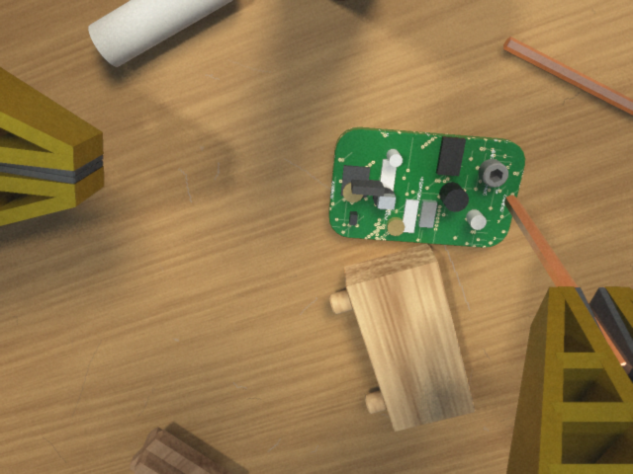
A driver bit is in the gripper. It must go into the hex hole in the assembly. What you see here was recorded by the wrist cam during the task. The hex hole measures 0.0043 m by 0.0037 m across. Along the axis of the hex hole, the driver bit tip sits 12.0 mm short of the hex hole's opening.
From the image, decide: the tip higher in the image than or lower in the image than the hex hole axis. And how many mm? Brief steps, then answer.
Tip at [510, 200], hex hole at [496, 175]
Gap along the axis ≈ 12.0 mm
Pushed straight in, it lands at [496, 187]
Its miss has a component of 11.5 px toward the bottom of the picture
Scale that way ≈ 3.34 px/mm
Offset = 11.5 / 3.34 = 3.4 mm
Answer: lower, 3.4 mm
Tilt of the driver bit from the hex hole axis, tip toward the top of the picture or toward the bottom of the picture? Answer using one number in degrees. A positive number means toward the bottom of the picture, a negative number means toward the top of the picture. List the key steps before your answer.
Tip at [510, 200]
30 mm back along its center line: [552, 264]
If it were straight, that would be at [558, 244]
The difference has a component of 20.9 px toward the bottom of the picture
At about 4.22 px/mm, that's 20.9 / 4.22 = 5.0 mm
Its rear end leans asin(5.0 / 30) = 10° that way, so its tip points toward the top of the picture
Answer: -10
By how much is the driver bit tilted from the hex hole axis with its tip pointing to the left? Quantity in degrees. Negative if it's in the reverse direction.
-1
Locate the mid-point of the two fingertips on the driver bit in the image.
[577, 306]
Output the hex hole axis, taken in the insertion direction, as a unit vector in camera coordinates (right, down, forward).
[0.00, -0.39, 0.92]
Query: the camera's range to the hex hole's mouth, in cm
15.9 cm
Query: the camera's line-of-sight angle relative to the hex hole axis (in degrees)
25°
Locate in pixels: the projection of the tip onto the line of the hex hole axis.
[510, 188]
